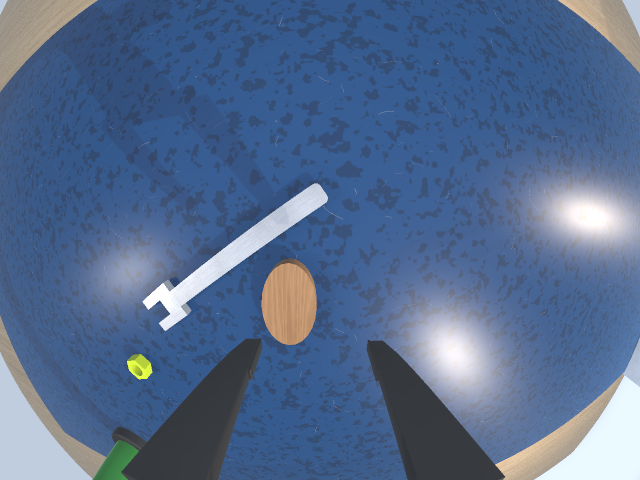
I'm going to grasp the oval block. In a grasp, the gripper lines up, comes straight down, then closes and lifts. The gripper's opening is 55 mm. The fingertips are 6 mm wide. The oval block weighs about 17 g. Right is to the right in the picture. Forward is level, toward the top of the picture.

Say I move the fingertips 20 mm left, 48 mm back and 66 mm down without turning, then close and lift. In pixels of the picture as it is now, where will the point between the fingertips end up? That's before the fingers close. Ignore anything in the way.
(291, 346)

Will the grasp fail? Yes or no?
Yes

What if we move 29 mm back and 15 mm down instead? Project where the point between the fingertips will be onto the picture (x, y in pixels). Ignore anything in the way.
(315, 369)

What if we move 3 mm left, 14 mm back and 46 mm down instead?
(311, 323)
